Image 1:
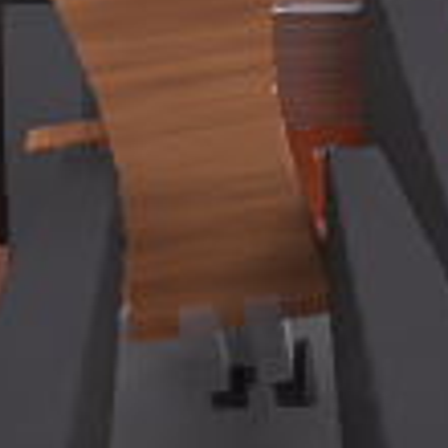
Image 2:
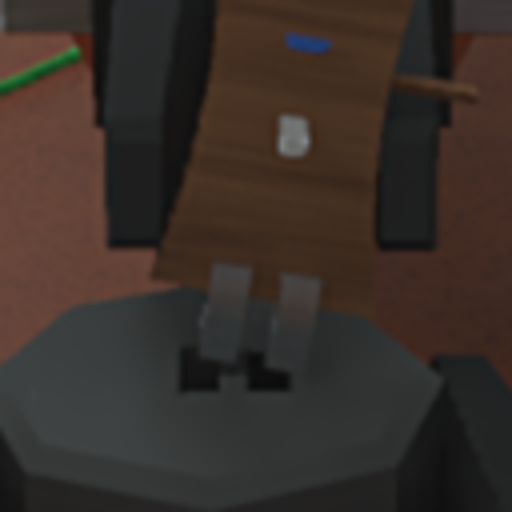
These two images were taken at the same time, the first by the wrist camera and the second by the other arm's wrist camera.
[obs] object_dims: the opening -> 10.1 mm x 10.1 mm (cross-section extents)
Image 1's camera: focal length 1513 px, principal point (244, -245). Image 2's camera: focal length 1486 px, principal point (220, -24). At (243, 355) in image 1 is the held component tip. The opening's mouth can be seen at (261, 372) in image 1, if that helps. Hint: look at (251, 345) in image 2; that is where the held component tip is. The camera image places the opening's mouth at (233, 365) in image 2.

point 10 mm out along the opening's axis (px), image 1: (261, 285)
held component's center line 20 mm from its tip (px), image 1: (208, 183)
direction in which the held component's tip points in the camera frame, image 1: [0.17, 0.95, 0.28]
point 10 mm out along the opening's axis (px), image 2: (232, 266)
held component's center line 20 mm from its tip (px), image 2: (286, 143)
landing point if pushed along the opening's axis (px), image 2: (251, 365)
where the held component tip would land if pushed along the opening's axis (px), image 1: (243, 373)
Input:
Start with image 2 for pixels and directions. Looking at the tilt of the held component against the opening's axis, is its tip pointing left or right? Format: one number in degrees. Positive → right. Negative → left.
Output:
-10
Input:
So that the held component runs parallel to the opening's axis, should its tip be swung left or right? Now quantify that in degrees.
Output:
10° right
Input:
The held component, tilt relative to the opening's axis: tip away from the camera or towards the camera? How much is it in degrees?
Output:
2° towards
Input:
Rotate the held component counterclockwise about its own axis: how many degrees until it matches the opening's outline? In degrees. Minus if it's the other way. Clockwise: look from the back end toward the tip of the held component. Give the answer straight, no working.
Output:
3
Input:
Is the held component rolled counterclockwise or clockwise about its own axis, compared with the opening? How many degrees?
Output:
3° clockwise
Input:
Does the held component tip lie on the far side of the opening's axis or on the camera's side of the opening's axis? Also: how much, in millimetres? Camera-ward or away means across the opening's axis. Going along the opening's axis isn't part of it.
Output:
0 mm
